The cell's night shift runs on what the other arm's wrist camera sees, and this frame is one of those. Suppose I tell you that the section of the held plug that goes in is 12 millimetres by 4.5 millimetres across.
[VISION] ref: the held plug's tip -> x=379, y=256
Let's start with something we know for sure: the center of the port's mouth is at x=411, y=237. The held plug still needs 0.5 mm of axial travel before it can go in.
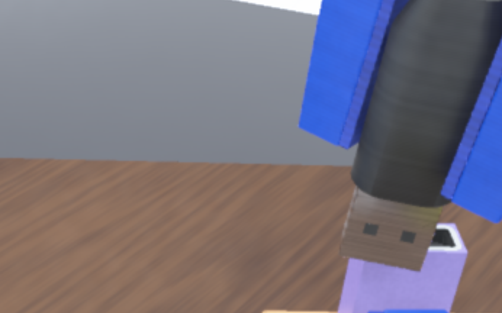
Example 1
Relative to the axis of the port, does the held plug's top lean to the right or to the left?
right

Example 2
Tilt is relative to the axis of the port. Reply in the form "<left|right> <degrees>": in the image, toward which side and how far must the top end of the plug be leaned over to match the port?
left 4

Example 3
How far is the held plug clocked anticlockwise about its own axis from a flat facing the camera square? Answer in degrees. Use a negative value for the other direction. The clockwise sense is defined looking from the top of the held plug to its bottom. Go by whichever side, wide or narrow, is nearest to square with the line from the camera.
8

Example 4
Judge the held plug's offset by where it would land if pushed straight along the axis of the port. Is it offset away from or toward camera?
Toward

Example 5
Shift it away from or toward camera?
Away

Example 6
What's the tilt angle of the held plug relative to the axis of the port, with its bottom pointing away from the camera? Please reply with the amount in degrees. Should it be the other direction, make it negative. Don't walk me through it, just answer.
1

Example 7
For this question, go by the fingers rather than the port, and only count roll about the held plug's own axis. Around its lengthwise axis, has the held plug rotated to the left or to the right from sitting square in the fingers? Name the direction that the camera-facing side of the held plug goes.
right

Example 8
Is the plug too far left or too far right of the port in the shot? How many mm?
Left, 3.8 mm

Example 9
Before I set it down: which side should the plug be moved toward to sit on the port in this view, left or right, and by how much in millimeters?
Right, 3.8 millimeters

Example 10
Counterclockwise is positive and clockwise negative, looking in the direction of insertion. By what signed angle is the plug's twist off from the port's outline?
-13°
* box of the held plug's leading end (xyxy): [338, 239, 420, 273]
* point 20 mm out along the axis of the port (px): x=443, y=116
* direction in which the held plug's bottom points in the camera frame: [-0.09, 0.72, 0.69]
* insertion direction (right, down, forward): [-0.04, 0.74, 0.67]
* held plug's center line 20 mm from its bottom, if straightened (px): x=409, y=132
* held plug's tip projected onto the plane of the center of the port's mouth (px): x=379, y=259
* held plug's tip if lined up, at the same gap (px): x=412, y=234
